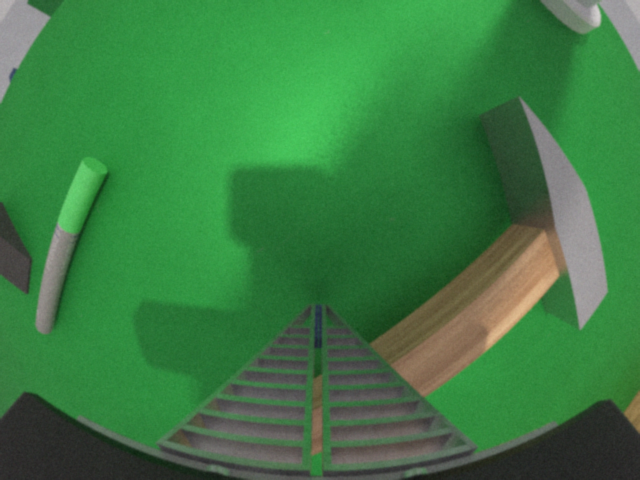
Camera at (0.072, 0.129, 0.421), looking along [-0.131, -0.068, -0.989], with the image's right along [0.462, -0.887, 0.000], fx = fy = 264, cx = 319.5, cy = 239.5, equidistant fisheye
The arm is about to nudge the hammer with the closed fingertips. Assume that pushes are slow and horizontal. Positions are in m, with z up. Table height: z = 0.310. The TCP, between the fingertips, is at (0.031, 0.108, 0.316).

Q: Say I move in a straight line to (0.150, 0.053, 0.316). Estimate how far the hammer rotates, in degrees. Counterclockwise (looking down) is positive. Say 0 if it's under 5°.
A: -28
